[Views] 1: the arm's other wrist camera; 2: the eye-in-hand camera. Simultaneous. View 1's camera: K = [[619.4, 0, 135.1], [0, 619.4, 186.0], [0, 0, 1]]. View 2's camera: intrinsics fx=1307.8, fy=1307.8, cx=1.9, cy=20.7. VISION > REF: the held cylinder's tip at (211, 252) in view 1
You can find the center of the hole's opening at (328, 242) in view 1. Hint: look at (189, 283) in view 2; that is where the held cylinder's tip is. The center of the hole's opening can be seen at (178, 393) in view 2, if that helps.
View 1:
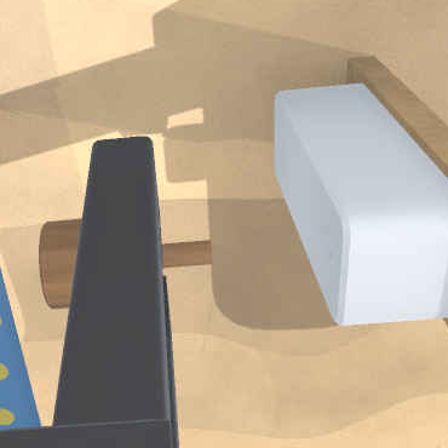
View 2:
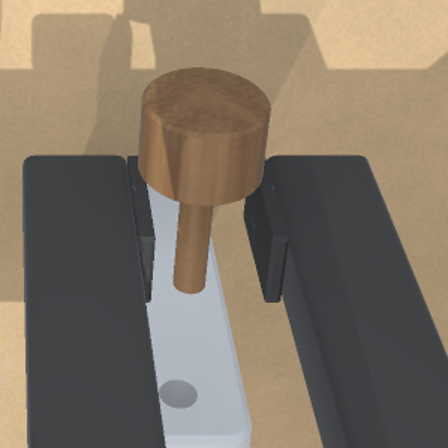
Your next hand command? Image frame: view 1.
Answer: It's lined up and straight, so push it straight in.
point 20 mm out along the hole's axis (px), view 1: (214, 251)
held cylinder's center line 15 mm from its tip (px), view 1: (127, 258)
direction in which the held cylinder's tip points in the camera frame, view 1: [0.99, -0.09, -0.05]
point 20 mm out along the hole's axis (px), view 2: (188, 285)
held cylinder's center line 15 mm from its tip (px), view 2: (197, 193)
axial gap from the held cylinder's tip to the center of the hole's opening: 21 mm
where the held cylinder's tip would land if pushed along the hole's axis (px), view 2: (178, 394)
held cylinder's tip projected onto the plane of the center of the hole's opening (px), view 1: (328, 242)
